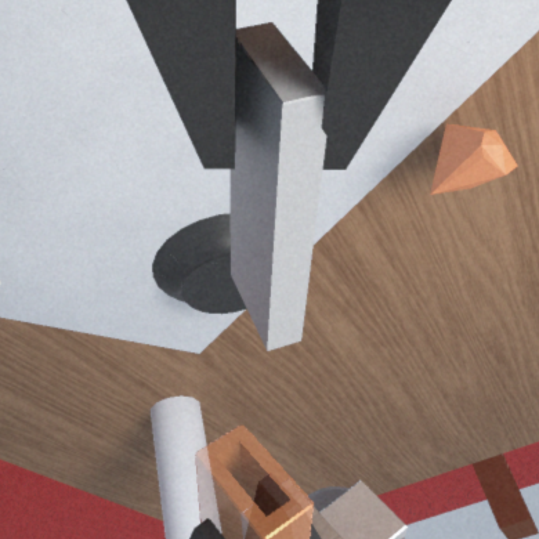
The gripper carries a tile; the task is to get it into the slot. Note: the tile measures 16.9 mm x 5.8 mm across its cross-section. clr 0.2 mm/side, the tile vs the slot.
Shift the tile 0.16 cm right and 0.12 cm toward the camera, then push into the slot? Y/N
No. That move goes the wrong way. Tilt the tile's back end 8° away from the camera, pivoting on its tip. Twist it 17° counterclockwise, as seen from its back end. Shift the tile 0.16 cm left and 0.12 cm toward the camera. Then push it straight in.
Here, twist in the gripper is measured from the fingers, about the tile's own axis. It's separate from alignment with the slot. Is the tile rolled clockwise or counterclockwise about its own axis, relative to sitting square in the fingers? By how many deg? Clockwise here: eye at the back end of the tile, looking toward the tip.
21° counterclockwise
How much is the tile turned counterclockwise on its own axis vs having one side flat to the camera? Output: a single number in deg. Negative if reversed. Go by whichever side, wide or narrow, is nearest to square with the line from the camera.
24
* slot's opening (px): x=252, y=477
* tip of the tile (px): x=264, y=306
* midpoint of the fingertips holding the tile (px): x=273, y=145
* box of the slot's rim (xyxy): [216, 441, 290, 517]
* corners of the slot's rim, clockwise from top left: x=216, y=455, x=239, y=441, x=290, y=499, x=266, y=517
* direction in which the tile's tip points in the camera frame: [0.02, 0.69, 0.72]
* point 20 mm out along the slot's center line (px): x=253, y=417
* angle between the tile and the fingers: 0°
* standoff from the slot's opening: 4.78 cm
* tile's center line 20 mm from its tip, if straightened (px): x=266, y=208
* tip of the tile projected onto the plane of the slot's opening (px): x=260, y=472
